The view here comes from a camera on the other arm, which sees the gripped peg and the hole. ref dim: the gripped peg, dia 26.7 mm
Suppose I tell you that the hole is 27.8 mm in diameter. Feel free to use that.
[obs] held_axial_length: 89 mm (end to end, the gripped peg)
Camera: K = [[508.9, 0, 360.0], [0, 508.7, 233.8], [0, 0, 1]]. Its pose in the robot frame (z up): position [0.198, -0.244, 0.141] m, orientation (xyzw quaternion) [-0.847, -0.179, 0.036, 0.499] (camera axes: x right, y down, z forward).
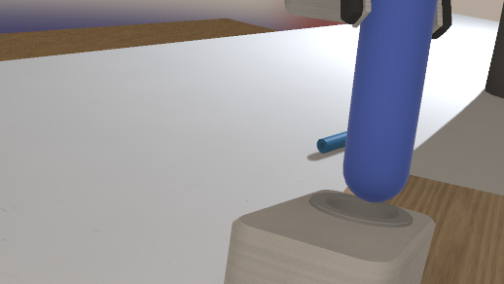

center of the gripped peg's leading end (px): (371, 201)
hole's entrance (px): (361, 206)
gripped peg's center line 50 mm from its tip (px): (389, 73)
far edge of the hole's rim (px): (363, 199)
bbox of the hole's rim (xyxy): [327, 196, 395, 217]
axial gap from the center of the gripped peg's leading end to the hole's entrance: 1.8 mm
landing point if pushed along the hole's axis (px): (370, 205)
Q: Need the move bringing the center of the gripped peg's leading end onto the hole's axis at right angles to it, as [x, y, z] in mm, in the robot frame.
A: [-1.7, -6.6, 1.8]
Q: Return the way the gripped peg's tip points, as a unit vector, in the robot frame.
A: [0.06, -0.21, -0.97]
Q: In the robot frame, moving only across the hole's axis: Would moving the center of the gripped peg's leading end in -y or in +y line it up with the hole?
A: -y
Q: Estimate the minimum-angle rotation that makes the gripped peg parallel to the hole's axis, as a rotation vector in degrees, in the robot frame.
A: [-3, 3, -1]
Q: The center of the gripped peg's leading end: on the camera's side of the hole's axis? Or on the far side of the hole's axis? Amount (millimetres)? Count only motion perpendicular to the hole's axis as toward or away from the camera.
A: far side, 6.2 mm
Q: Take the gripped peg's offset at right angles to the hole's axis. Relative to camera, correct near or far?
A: Near
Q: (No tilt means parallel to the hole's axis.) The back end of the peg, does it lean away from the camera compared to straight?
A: No
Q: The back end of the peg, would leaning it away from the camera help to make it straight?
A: Yes
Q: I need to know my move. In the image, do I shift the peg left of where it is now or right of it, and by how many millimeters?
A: Left of it, 3.4 mm
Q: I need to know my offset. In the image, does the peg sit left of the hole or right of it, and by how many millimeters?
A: Right of it, 3.4 mm
